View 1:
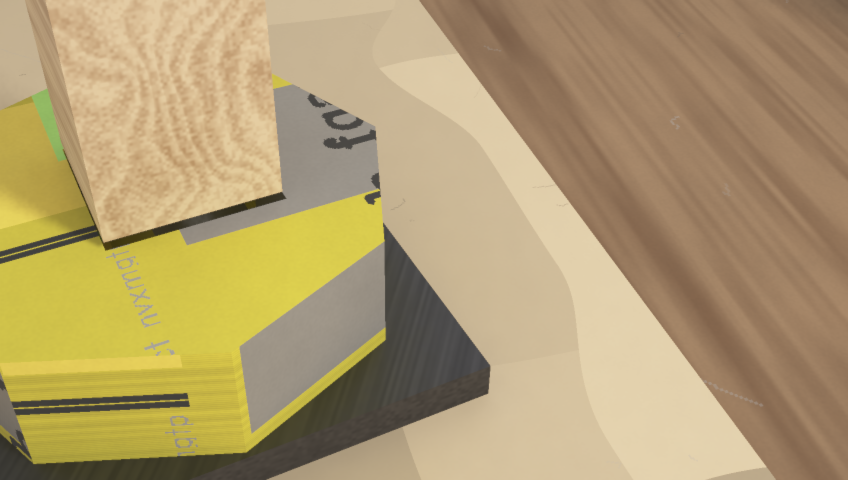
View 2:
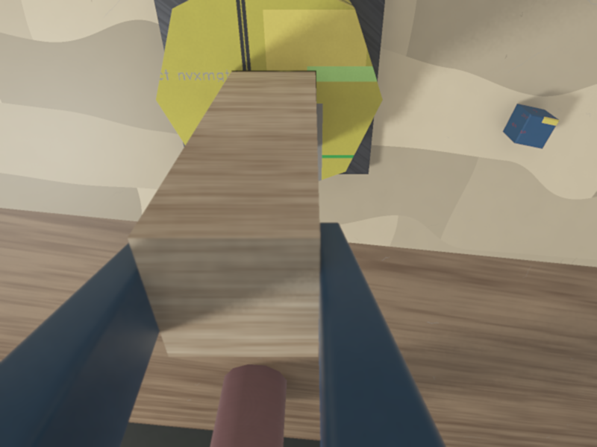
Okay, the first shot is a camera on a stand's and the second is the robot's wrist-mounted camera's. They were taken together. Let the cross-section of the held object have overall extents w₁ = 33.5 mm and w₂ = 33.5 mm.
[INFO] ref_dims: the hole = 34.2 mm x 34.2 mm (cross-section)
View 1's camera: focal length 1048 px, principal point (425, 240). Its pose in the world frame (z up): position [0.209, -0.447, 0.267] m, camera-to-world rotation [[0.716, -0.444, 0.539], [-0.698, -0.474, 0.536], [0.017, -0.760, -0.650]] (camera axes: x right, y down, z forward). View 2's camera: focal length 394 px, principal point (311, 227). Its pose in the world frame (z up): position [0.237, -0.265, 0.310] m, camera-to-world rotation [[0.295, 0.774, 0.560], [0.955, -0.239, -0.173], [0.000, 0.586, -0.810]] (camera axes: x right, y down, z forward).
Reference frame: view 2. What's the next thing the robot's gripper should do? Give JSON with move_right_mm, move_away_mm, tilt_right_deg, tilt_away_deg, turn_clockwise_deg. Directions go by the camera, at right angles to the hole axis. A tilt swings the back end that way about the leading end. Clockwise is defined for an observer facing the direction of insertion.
{"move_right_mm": 0.2, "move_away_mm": 0.2, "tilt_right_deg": 0, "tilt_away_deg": 0, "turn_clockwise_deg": 0}
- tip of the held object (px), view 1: (168, 166)
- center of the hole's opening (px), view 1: (171, 173)
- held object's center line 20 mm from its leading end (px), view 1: (153, 77)
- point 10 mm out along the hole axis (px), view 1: (163, 130)
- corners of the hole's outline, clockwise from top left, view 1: (62, 149), (226, 107), (286, 198), (105, 250)
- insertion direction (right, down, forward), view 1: [-0.02, 0.76, 0.65]
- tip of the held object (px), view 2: (275, 113)
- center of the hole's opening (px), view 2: (276, 112)
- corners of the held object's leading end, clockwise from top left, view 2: (231, 71), (315, 71), (314, 149), (240, 149)
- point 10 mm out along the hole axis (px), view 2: (274, 120)
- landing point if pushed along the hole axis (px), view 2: (275, 111)
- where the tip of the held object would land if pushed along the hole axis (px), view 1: (170, 174)
